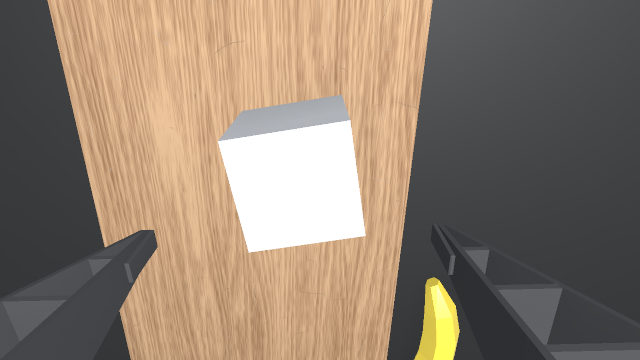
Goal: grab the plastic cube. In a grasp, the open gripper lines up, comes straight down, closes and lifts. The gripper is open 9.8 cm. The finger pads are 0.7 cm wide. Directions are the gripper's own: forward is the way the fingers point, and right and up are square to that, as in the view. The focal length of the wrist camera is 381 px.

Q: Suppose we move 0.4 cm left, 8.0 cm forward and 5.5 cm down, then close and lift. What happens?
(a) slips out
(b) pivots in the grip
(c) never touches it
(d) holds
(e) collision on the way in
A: c

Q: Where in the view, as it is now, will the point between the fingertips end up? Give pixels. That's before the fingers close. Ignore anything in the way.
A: (299, 243)

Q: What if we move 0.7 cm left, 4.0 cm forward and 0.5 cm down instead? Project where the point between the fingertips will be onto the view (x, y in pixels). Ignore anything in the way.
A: (283, 197)

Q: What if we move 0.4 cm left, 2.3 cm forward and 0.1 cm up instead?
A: (287, 202)

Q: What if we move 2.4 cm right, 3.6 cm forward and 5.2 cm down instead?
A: (351, 286)

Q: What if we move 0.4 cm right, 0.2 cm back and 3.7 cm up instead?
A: (301, 137)
